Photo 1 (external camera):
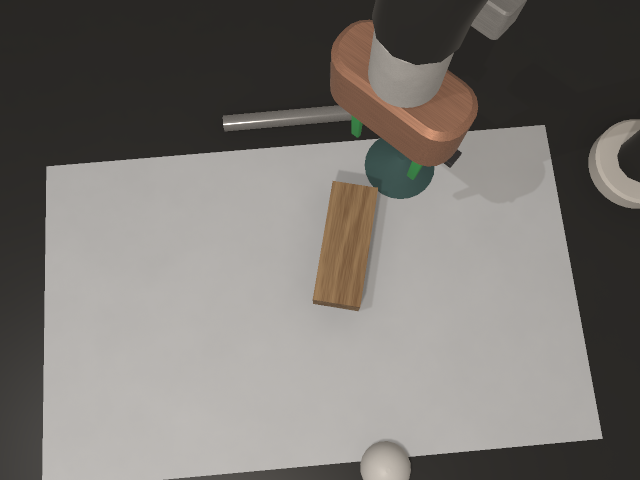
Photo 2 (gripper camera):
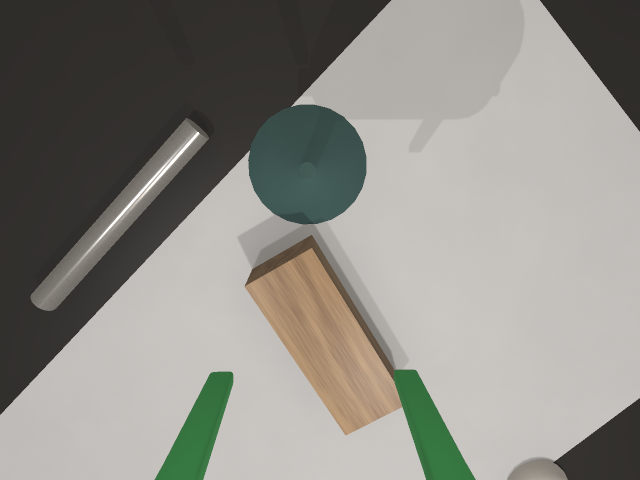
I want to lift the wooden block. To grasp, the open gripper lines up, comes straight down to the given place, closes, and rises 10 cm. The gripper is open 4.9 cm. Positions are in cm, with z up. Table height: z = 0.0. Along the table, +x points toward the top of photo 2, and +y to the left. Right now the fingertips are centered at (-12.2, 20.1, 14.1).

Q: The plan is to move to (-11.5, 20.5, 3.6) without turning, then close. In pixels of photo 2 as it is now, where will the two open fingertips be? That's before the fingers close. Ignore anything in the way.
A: (261, 257) and (350, 256)

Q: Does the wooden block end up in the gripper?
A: No
